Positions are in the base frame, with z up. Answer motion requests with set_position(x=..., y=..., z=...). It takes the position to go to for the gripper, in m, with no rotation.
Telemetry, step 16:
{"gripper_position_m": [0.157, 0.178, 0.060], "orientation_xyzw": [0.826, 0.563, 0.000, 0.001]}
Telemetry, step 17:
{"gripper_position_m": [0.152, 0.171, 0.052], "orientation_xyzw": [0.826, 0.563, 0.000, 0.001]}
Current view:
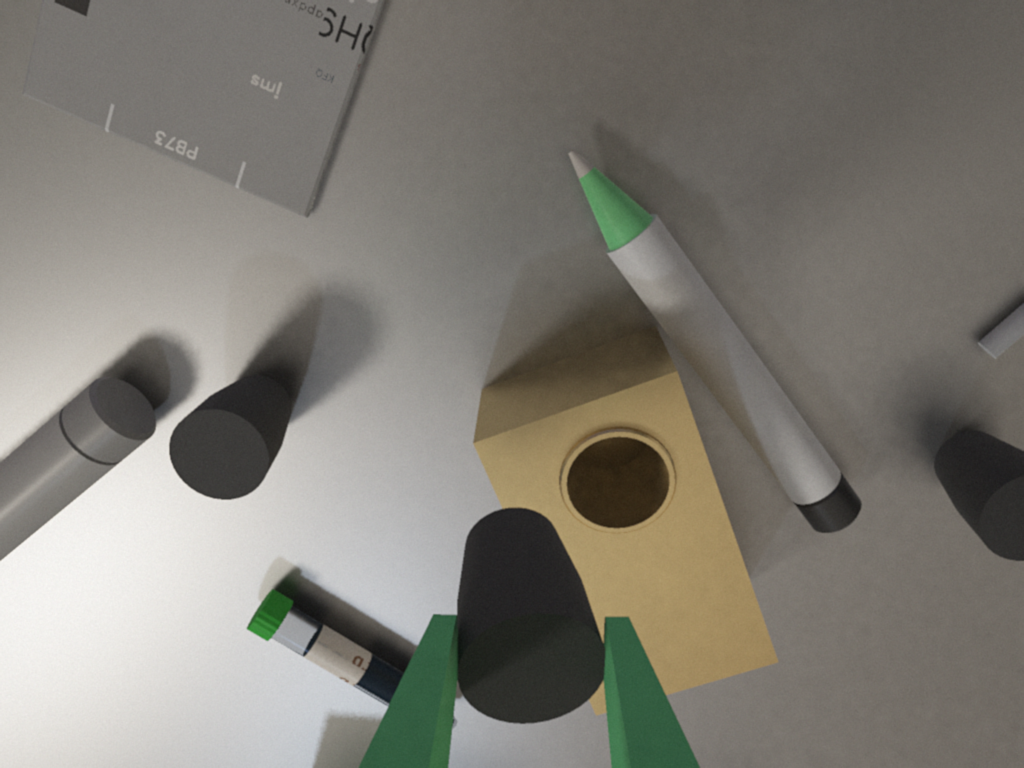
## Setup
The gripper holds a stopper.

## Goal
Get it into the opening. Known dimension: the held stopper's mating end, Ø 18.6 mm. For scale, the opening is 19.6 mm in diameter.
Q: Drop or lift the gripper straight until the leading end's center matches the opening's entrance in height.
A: set_position(x=0.152, y=0.171, z=0.023)
